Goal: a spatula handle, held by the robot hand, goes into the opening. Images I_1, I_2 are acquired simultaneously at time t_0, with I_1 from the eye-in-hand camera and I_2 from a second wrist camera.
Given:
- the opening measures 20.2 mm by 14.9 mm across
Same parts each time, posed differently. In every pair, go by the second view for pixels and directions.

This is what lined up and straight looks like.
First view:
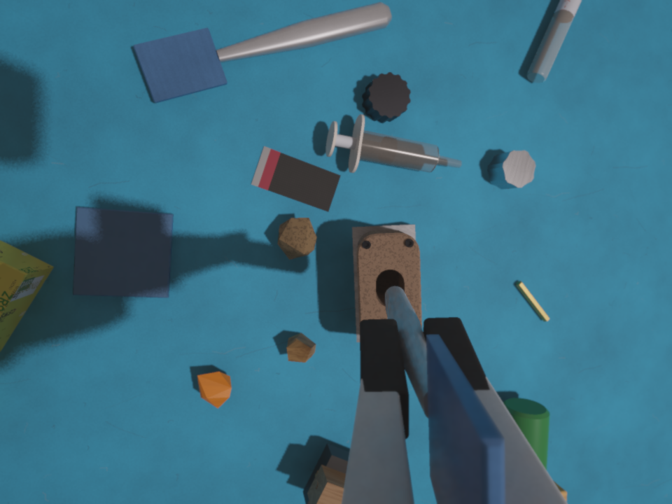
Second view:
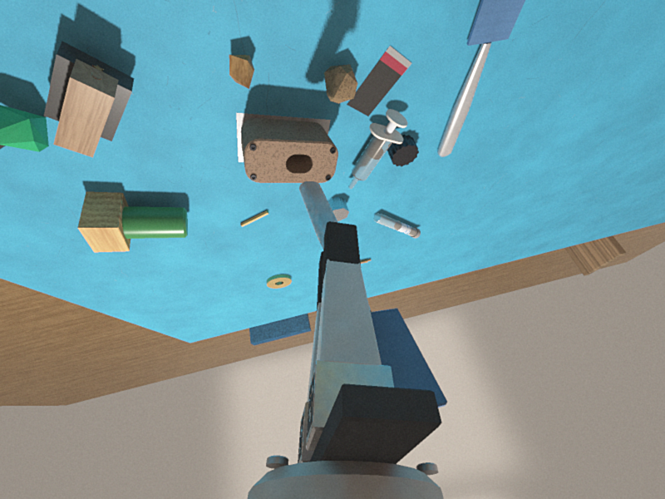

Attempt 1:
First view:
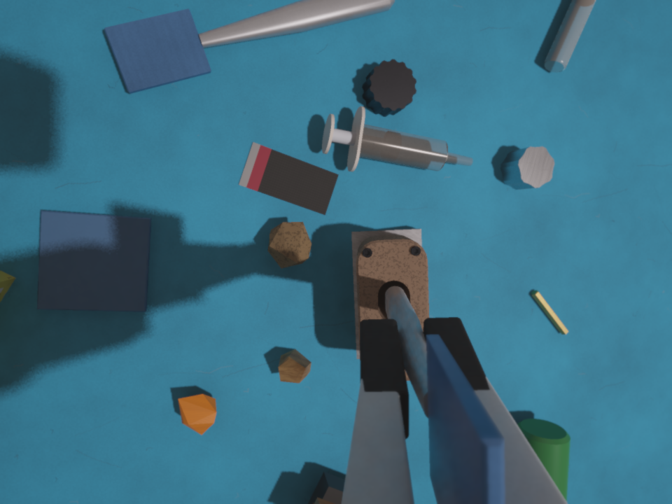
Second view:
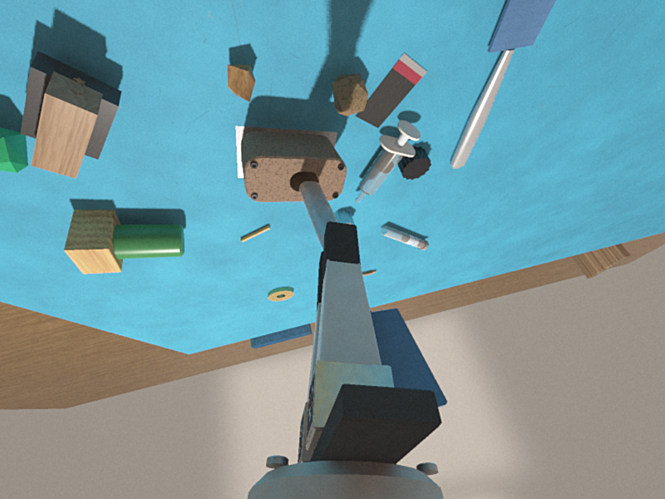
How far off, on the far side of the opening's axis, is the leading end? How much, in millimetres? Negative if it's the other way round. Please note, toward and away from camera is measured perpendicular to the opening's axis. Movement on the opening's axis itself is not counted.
1
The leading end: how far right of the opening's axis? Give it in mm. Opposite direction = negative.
2
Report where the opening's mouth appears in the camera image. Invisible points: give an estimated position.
[304, 181]
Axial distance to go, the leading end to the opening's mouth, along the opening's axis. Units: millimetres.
4 mm

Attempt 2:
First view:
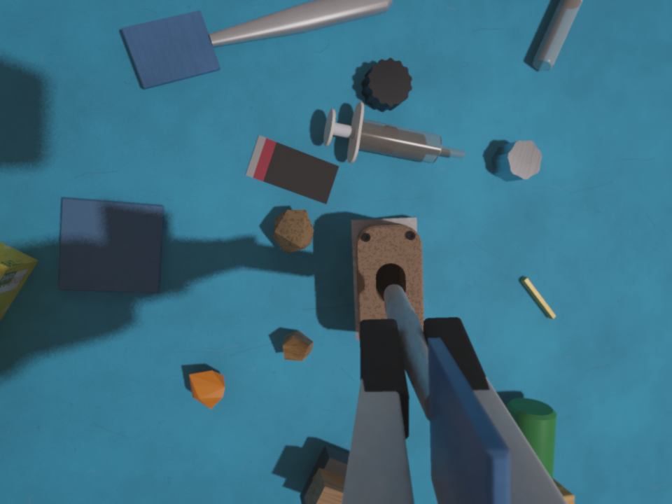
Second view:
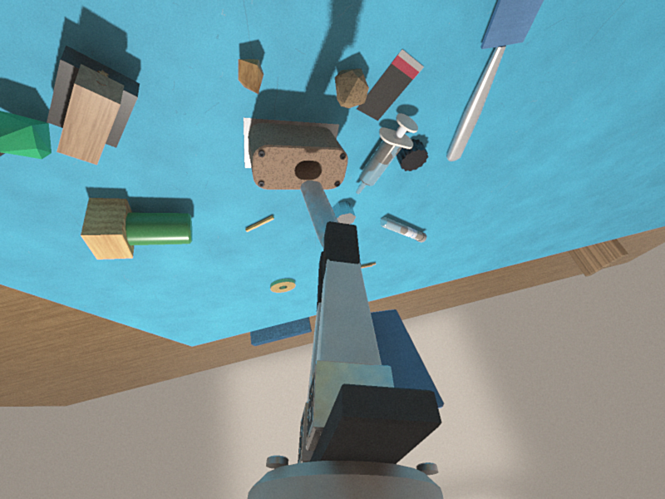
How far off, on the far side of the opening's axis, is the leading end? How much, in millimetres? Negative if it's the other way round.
-2
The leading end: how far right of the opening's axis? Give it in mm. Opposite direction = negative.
-3
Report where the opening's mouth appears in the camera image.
[308, 170]
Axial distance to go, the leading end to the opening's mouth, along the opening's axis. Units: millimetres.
19 mm

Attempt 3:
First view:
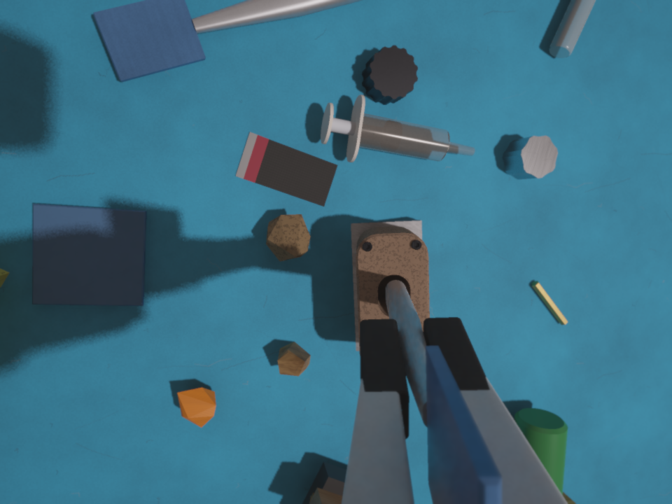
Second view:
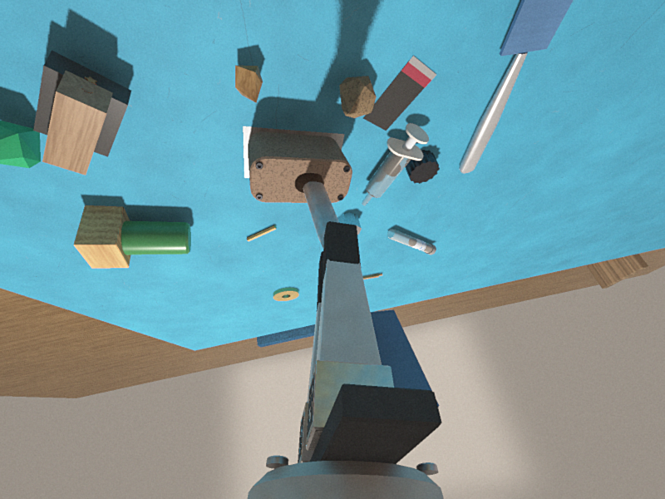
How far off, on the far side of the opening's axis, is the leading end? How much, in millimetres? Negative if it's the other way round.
1
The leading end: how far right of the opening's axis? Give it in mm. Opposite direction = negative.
1
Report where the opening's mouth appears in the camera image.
[309, 183]
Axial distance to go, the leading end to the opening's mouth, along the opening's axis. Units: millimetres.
2 mm
